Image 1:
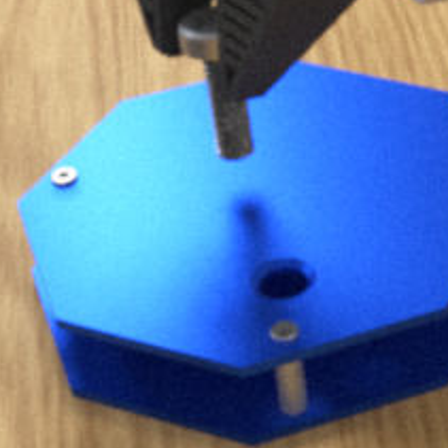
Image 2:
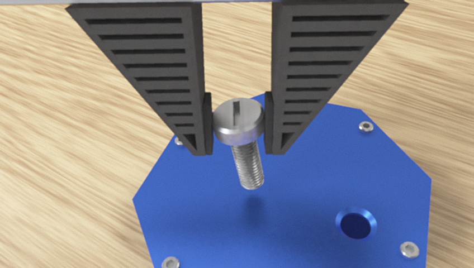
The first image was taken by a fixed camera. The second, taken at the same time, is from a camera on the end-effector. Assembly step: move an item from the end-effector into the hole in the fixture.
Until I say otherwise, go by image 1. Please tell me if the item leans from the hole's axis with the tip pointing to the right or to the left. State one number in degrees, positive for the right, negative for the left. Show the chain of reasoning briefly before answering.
Tip at [236, 152]
30 mm back along its center line: [216, 19]
If it were straight, that would be at [218, 26]
The difference has a component of 1.9 px to the left
At about 5.18 px/mm, that's 1.9 / 5.18 = 0.4 mm
Its top leans asin(0.4 / 30) = 1° that way, so its tip points to the right
Final answer: 1
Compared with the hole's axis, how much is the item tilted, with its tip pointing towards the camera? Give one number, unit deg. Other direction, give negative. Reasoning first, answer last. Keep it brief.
If it were straight, the item would be seen about 55° from end-on
It's seen about 62° from end-on
Its top leans 62 - 55 = 7° further from the camera, so its tip points nearer to the camera
Final answer: 7
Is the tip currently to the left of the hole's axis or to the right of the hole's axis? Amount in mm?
Left, 5.9 mm
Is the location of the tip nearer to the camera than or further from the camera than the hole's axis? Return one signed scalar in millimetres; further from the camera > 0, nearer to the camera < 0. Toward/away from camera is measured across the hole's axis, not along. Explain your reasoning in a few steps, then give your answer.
Image 1: tip at [236, 152], hole at [283, 278]
Image 2: tip at [252, 180], hole at [356, 223]
Let g be the gap along the axis, d the offset away from image 1's camera, and s the offset to the right in image 1
s ≈ -5.9 mm
In image 1 it looks 26.6 mm out along the axis: 0.78 g + 0.63 d + 0.01 s = 26.6
In image 2 it looks -34.7 mm across the axis (right is positive): -0.99 d + 0.16 s = -34.7
Solving: g = 6.6 mm, d = 34.1 mm
Final answer: 34.1
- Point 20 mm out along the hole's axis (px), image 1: [272, 194]
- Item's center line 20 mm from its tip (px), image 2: [242, 138]
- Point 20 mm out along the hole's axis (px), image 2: [366, 186]
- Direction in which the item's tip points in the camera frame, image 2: [0.17, 0.71, 0.68]
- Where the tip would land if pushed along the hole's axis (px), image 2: [253, 192]
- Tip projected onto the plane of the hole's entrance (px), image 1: [239, 179]
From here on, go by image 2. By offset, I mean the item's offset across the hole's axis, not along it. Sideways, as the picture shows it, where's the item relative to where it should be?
Too far left
